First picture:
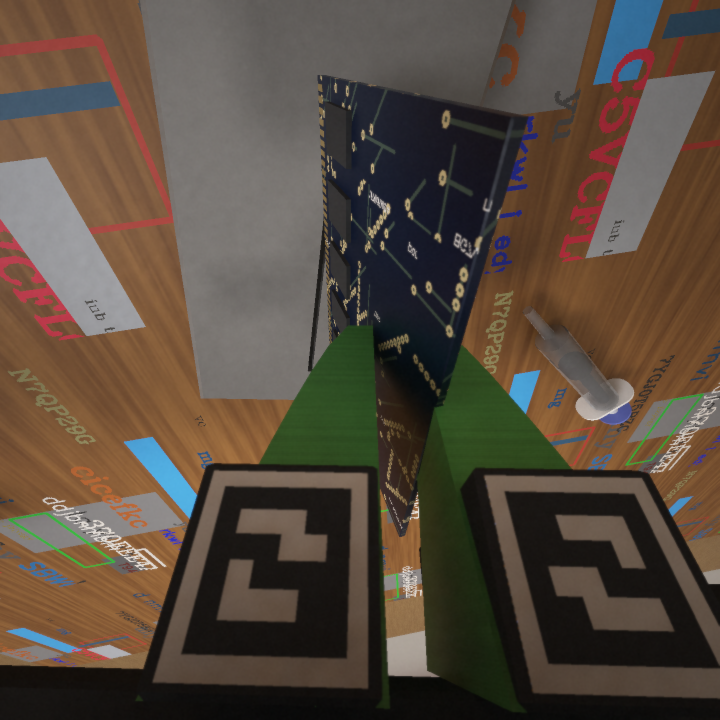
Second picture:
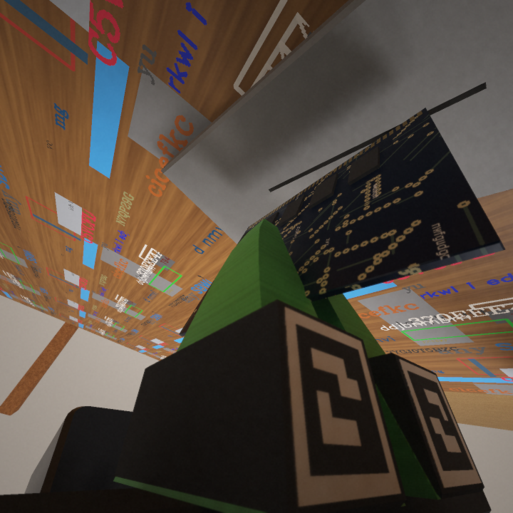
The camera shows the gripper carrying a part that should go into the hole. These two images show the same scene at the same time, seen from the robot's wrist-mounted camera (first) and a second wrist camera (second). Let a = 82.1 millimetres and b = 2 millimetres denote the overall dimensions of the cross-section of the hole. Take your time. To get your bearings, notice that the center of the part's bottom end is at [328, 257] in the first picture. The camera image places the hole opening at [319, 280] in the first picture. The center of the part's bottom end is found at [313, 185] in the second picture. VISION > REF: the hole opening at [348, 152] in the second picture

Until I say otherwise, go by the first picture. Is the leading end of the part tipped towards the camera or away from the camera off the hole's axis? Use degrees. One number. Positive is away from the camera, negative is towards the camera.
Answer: -5
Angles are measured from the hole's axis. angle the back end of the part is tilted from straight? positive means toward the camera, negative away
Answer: -5°
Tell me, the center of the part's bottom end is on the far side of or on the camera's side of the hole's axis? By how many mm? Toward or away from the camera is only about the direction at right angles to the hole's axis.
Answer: 13.3 mm to the camera's side
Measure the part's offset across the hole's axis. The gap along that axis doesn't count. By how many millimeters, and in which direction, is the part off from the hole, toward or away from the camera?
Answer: 13.3 mm toward the camera
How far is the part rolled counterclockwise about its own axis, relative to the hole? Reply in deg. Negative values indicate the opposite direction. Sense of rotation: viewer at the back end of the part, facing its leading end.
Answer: 9
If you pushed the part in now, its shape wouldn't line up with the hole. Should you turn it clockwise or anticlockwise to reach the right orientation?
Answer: Turn it clockwise.
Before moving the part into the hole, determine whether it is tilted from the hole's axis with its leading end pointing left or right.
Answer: left
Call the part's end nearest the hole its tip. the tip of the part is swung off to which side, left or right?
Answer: left
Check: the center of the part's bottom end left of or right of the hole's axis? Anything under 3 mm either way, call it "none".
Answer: right
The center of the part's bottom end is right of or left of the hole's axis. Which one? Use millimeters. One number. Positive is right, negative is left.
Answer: 3.8
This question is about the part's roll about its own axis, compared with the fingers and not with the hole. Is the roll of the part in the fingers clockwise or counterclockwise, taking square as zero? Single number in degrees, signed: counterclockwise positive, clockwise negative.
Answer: -1
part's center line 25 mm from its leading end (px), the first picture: [354, 302]
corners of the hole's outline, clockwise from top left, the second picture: [270, 188], [478, 85], [479, 91], [272, 191]
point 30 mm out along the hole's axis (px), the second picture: [344, 199]
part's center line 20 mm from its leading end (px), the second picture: [302, 210]
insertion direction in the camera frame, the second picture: [0.27, -0.77, 0.57]
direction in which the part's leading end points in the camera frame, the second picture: [0.35, -0.65, 0.68]
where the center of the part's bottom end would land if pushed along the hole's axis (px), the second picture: [317, 166]
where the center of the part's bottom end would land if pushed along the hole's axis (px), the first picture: [324, 241]
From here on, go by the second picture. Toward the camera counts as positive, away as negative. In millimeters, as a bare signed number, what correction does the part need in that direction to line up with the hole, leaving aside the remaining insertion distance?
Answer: 7.4
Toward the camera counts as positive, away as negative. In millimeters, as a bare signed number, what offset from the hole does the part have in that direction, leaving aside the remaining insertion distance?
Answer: -7.4
